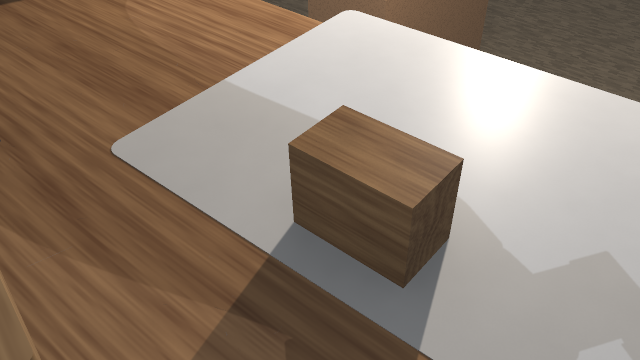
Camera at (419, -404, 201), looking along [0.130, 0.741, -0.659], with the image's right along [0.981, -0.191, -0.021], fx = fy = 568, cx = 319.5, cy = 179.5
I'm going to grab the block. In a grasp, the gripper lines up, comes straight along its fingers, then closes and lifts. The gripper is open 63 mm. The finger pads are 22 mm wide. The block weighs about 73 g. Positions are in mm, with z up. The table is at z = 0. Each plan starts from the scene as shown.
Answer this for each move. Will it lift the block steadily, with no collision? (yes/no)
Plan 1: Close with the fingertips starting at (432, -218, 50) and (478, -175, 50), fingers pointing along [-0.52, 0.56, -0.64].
yes
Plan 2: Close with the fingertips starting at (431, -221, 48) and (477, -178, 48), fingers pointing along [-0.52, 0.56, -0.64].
yes
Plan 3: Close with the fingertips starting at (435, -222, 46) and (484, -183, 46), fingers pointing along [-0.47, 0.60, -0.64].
yes
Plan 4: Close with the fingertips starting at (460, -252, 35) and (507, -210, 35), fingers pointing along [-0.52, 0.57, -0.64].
yes
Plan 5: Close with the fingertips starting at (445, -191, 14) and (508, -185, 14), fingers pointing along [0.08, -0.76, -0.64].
no
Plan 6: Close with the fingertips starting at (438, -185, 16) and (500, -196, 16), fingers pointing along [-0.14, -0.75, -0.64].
no
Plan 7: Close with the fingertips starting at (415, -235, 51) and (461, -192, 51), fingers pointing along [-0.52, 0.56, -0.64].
no
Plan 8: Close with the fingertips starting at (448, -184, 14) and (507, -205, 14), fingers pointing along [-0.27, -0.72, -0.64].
no
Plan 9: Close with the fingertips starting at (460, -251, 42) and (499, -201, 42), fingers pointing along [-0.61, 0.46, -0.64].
yes
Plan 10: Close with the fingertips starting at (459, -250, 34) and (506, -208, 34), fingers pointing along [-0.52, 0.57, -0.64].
yes
